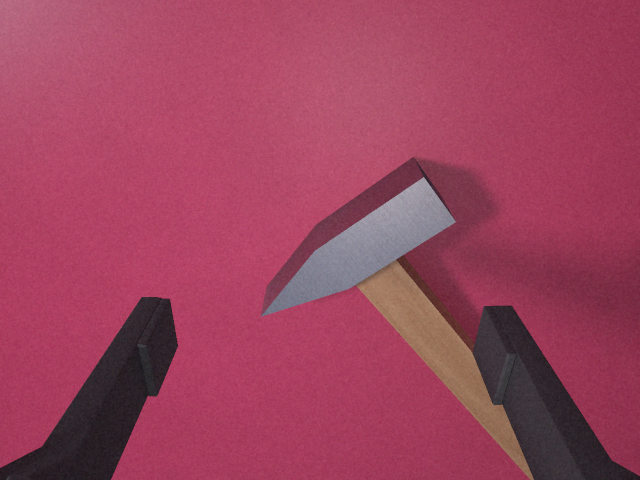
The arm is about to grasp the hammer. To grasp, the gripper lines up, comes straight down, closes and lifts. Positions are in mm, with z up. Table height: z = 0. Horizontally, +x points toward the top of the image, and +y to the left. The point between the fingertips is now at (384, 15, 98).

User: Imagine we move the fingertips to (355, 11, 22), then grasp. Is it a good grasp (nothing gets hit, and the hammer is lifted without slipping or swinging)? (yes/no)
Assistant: yes
